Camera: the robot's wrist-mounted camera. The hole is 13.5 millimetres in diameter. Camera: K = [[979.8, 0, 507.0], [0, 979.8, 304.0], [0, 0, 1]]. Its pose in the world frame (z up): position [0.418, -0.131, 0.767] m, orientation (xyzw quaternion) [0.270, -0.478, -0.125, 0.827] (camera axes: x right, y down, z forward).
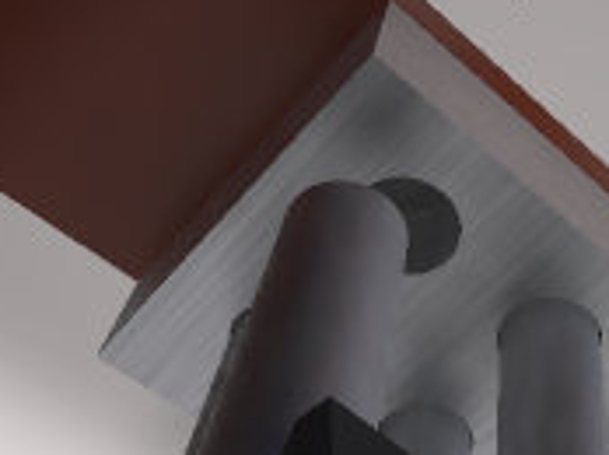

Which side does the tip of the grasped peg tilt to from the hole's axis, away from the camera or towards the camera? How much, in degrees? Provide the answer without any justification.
0 degrees

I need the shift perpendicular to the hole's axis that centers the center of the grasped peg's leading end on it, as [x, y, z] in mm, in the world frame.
[-1.6, 1.4, 8.0]

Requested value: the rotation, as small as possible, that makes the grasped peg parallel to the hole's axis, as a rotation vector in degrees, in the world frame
[0, 0, 0]

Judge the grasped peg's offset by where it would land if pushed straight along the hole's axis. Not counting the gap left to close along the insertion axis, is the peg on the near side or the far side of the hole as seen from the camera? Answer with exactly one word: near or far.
near

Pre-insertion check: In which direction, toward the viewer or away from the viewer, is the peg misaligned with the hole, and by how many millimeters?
Toward the viewer, 6 mm

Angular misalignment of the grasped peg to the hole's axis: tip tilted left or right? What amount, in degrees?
0 degrees

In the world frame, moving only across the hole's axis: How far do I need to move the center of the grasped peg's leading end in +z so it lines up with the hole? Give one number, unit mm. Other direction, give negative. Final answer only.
8
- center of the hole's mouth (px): [404, 227]
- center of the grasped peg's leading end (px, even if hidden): [346, 232]
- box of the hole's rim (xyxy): [346, 177, 461, 275]
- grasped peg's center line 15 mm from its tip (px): [323, 319]
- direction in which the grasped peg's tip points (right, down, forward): [0.00, -0.58, 0.81]
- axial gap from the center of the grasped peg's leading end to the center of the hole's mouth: 13 mm
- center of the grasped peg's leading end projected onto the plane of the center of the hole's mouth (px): [362, 173]
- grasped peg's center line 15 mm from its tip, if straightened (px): [323, 318]
